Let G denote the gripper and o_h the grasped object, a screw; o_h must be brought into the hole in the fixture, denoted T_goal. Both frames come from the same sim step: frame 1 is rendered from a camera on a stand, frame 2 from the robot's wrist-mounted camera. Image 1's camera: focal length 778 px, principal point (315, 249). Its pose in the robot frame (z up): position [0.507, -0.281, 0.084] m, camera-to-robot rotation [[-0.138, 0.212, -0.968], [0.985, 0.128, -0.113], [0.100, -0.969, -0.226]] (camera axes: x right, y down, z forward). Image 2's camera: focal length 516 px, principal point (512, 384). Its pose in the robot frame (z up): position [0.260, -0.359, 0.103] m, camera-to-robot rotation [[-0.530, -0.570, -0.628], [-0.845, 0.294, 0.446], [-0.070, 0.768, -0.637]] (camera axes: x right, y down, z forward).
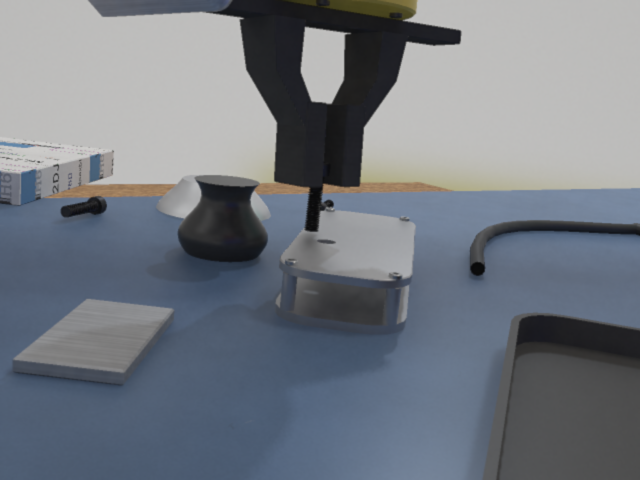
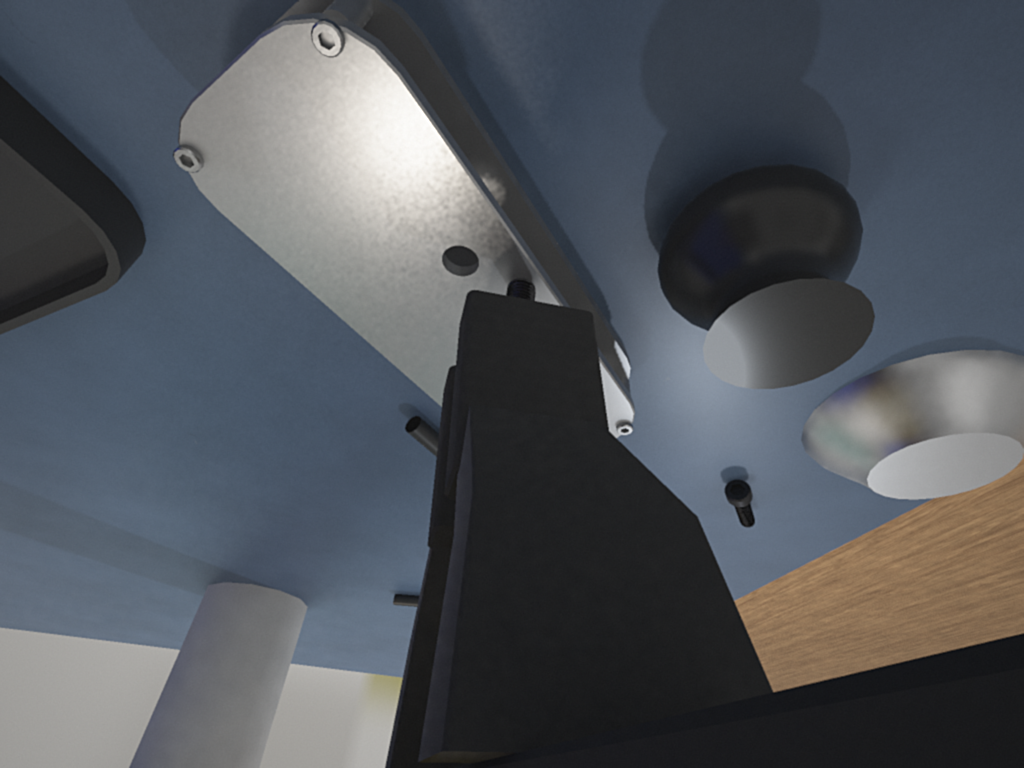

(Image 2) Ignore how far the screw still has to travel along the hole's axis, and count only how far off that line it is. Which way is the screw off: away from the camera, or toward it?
away
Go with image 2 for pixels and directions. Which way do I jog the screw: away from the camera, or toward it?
toward
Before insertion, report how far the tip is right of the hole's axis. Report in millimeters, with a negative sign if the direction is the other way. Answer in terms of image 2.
13.0
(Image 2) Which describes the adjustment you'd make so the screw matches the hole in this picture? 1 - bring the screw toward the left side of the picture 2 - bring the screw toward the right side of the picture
1
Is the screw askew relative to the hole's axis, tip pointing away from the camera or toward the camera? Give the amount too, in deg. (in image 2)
0 deg
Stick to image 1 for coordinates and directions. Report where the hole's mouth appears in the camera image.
(326, 241)
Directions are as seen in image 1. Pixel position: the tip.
(311, 230)
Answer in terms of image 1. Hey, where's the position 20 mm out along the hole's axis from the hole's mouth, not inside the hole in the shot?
(331, 190)
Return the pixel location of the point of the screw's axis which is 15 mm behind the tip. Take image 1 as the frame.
(315, 193)
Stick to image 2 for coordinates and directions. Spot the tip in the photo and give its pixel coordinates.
(521, 289)
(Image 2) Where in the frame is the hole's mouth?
(460, 261)
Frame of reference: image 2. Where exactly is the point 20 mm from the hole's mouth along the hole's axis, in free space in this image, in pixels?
(445, 332)
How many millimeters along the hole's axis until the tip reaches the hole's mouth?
1.3 mm
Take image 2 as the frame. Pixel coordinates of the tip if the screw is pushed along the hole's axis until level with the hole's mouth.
(521, 284)
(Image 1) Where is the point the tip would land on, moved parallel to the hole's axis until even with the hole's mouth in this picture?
(310, 233)
